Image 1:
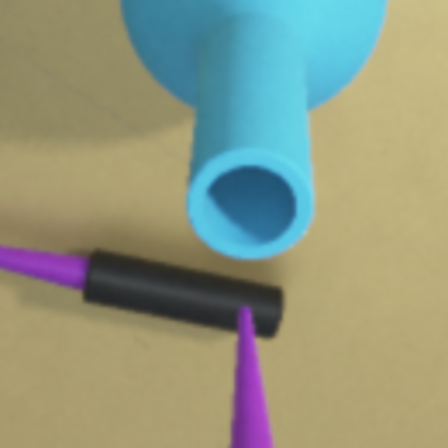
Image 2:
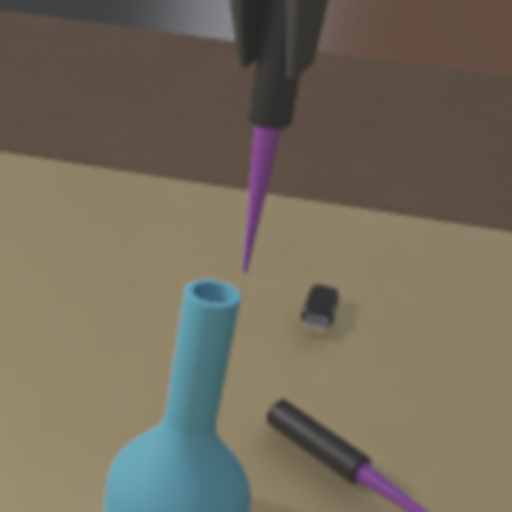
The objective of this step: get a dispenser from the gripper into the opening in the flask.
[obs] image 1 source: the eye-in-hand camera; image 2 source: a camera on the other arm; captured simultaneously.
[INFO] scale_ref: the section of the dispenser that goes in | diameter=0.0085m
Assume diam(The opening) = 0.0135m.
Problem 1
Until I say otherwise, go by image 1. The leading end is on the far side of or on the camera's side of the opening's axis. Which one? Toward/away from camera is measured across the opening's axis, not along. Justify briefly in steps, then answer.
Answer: Image 1: leading end at (244, 311), opening at (250, 206)
Image 2: leading end at (244, 273), opening at (213, 292)
Let g be the gap along the axis, d the offset away from image 1's camera, and s the offset to the right in image 1
s ≈ -0.5 mm
In image 1 it looks 15.7 mm out along the axis: 0.51 g + 0.86 d = 15.7
In image 2 it looks 8.0 mm out along the axis: 0.89 g + 0.41 d + 0.23 s = 8.0
Solving: g = 1.0 mm, d = 17.7 mm
Final answer: Far side
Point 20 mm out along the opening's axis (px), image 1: (248, 285)
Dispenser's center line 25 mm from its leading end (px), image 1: (250, 423)
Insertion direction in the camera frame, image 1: [-0.01, -0.58, 0.81]
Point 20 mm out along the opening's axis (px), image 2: (223, 235)
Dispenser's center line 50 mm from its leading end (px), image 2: (269, 123)
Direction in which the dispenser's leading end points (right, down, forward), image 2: [-0.04, 0.85, 0.53]
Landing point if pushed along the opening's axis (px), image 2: (244, 275)
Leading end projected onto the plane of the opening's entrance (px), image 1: (244, 306)

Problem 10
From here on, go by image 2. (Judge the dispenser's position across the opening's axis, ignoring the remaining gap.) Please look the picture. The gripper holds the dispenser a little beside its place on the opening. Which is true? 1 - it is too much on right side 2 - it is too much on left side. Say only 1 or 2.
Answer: 1

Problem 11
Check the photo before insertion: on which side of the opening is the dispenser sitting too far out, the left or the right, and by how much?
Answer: The right, 8.9 mm

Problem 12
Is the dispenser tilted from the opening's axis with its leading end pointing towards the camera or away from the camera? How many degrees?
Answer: Towards, 3 deg
